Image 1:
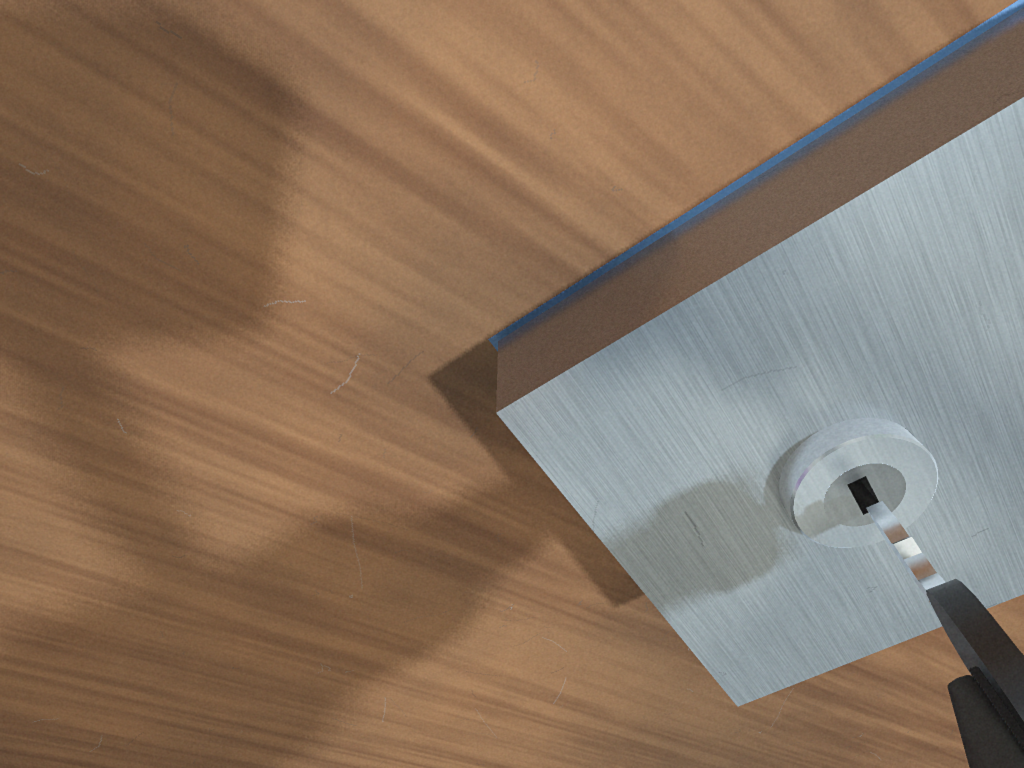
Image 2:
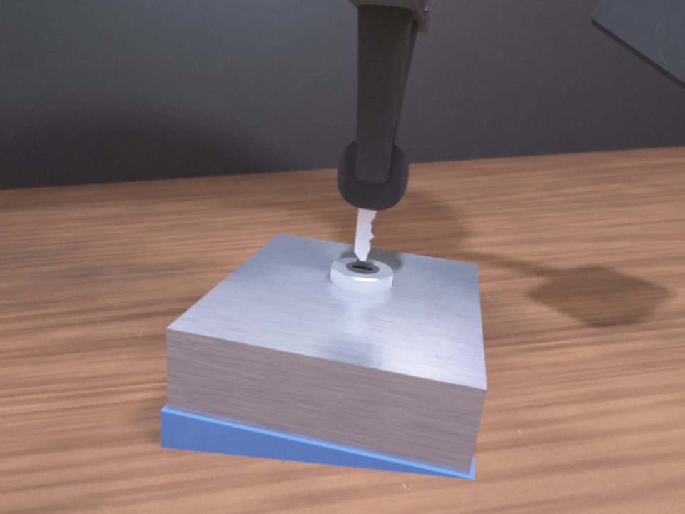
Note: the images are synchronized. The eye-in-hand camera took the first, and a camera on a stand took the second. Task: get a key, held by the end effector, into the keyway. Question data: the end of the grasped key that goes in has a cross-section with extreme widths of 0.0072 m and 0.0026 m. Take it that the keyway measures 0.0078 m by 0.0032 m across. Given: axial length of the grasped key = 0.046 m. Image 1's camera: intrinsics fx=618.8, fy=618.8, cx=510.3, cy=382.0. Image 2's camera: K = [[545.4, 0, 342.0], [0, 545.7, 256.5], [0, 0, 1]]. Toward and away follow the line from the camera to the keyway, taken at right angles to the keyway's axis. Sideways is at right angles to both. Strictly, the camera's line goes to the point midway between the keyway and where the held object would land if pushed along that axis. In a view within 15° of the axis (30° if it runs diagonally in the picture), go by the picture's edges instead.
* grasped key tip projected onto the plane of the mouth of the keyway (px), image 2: [362, 268]
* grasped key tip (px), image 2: [363, 259]
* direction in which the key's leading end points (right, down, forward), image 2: [-0.09, 0.95, 0.30]
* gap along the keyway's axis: 3.4 mm
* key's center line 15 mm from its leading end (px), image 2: [367, 221]
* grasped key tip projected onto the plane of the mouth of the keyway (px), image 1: [865, 495]
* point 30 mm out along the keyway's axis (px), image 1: [987, 650]
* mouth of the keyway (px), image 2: [362, 267]
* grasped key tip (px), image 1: [876, 508]
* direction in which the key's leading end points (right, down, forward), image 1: [0.02, -0.50, 0.87]
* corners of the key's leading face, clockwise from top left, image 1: [866, 507], [882, 500], [886, 509], [870, 516]
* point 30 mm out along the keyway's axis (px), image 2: [371, 191]
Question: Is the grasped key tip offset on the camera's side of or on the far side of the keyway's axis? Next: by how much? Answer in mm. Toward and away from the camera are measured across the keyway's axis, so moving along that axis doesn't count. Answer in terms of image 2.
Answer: 0.2 mm to the camera's side
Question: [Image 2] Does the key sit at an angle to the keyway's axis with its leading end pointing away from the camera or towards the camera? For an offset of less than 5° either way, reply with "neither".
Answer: neither
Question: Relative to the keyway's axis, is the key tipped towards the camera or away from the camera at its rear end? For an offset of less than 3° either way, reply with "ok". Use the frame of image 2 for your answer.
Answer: ok
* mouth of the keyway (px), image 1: [864, 495]
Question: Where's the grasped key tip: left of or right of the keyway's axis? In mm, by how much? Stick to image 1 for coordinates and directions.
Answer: 0.2 mm right
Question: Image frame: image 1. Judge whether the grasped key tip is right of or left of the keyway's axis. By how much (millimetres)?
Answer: 0.2 mm right
